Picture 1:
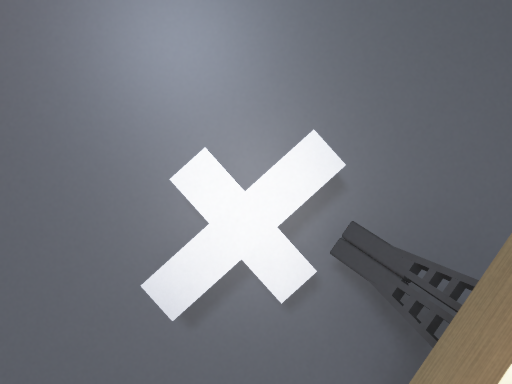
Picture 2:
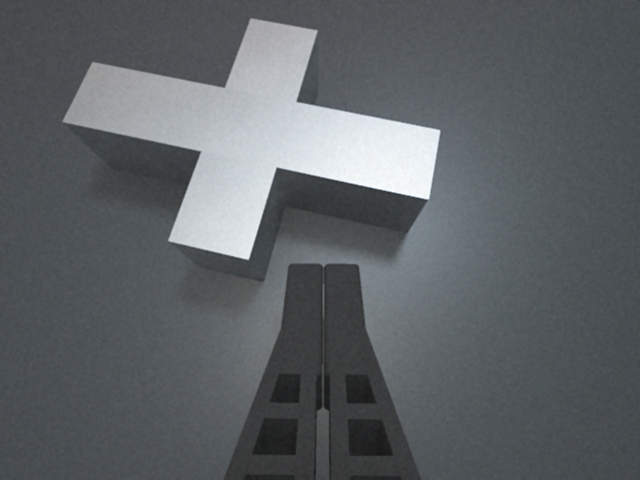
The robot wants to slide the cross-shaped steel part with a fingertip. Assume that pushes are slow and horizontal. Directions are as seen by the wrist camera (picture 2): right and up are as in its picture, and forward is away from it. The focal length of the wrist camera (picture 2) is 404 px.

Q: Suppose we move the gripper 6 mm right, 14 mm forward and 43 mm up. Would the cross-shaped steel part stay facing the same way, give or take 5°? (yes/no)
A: no

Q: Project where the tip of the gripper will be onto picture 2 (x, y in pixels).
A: (340, 146)

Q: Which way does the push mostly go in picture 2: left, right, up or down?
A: up

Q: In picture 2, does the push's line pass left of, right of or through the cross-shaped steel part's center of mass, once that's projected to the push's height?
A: Right of it
